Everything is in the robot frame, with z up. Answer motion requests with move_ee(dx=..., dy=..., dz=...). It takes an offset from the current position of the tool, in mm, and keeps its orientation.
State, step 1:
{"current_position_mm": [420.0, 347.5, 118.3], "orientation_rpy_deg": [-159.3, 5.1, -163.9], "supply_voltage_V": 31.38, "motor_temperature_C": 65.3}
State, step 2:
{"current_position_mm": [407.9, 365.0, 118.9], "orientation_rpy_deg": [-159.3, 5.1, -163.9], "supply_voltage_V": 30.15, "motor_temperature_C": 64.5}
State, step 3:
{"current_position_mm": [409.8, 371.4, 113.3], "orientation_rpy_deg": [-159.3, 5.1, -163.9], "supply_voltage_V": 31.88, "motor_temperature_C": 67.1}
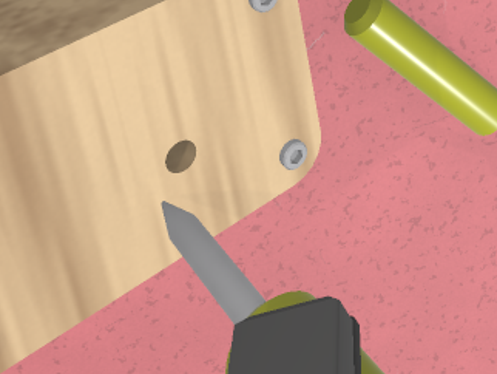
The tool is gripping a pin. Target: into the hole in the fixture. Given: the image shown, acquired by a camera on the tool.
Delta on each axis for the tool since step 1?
[-10.2, 23.9, -5.0]
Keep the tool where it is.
move_ee(dx=0.0, dy=0.0, dz=0.0)
